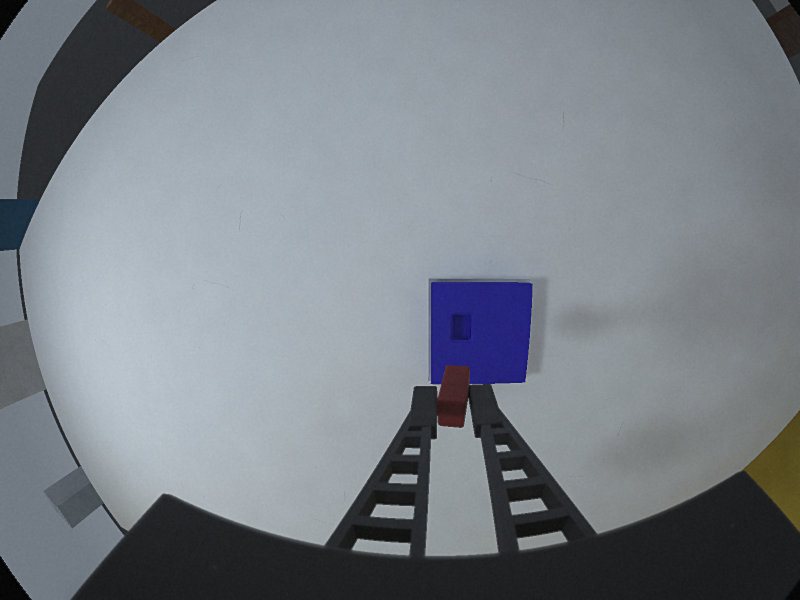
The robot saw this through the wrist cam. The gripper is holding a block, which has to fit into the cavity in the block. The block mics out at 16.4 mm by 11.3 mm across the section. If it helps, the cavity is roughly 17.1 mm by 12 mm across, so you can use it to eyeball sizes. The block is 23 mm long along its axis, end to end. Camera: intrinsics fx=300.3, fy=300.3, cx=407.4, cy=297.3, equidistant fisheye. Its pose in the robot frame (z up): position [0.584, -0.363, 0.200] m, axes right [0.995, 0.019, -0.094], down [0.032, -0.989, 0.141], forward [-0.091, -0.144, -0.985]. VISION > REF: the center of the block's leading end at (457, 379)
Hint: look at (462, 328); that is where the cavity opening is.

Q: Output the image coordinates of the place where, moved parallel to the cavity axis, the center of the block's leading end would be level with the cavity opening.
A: (452, 344)
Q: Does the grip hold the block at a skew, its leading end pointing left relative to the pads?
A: no
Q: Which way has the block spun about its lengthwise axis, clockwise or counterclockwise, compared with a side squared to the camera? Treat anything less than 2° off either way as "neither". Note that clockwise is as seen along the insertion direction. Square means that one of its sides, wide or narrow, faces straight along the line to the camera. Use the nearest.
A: counterclockwise
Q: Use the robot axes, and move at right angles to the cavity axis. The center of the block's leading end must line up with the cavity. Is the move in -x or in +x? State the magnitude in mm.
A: +x, 6 mm
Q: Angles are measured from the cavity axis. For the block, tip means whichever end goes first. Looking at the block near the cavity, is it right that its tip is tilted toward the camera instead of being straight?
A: Yes
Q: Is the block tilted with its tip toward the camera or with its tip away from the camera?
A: It's tilted 15° with its tip toward the camera.
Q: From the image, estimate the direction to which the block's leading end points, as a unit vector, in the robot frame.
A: [0.16, 0.31, -0.94]
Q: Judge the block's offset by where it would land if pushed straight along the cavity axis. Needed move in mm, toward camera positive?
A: 9 mm
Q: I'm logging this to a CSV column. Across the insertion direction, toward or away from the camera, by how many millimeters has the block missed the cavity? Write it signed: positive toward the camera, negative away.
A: -9
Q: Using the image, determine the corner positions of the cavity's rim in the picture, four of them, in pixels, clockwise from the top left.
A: (453, 315), (471, 314), (471, 340), (452, 340)
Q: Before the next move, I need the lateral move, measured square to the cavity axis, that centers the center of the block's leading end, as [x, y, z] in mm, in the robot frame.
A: [5.9, 10.9, 0.0]
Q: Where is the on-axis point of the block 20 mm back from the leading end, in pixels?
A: (451, 409)
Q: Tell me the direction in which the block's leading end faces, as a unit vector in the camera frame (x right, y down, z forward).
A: [0.25, -0.43, 0.87]
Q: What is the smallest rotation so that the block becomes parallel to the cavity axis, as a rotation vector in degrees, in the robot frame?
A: [-18, 9, 0]
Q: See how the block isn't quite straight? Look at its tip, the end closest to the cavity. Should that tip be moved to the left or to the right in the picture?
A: Left
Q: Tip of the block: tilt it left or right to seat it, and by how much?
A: Left by 14°
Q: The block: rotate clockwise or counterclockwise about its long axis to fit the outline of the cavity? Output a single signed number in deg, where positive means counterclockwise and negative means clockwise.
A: -2
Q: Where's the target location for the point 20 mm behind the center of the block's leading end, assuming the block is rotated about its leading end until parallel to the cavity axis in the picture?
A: (460, 398)
